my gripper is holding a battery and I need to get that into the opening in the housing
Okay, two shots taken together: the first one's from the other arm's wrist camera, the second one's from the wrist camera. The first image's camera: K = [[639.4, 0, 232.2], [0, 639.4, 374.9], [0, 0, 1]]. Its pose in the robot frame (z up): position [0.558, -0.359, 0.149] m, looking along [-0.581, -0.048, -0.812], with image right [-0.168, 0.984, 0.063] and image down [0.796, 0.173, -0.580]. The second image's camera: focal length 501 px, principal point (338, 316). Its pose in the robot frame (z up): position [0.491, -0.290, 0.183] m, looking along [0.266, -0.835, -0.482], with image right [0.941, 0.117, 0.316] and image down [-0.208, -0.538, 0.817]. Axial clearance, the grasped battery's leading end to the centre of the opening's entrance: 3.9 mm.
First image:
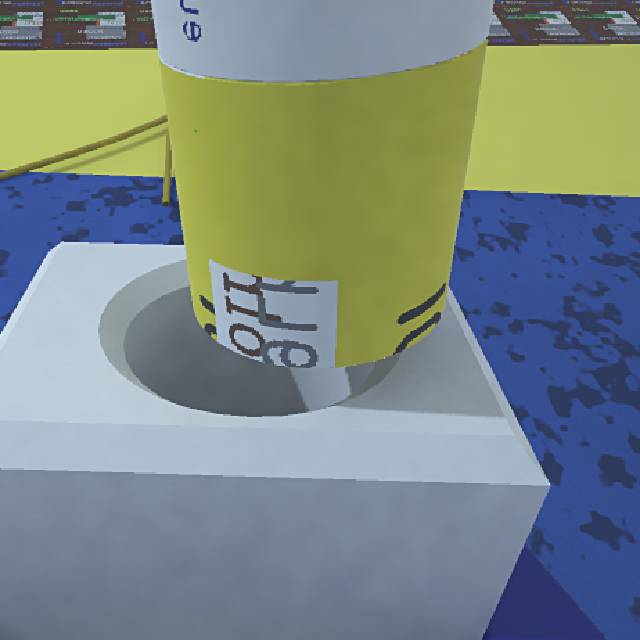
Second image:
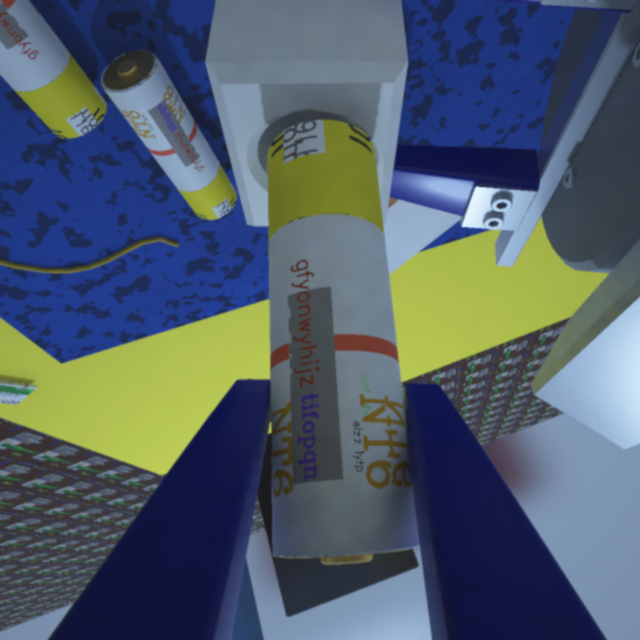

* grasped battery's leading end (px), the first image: (316, 294)
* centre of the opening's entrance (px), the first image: (250, 319)
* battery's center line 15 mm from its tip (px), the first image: (317, 112)
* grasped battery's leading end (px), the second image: (321, 157)
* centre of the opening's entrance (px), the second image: (313, 163)
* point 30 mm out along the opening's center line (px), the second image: (311, 287)
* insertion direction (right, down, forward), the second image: [-0.01, -0.89, 0.46]
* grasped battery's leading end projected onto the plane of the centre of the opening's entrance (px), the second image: (321, 143)
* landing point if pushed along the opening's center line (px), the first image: (311, 333)
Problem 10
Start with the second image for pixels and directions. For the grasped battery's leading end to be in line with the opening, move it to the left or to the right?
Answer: left
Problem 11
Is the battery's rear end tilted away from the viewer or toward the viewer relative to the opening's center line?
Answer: away
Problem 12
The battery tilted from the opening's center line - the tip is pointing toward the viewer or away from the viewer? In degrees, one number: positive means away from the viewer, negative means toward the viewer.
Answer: -5
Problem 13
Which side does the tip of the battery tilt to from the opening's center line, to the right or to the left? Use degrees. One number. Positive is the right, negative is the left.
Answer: -3
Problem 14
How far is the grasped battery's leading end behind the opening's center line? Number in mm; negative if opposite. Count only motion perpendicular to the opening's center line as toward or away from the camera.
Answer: -6
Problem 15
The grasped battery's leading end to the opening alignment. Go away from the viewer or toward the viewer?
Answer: away
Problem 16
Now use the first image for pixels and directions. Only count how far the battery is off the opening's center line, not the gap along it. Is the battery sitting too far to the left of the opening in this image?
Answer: No
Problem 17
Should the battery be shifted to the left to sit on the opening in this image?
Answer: Yes
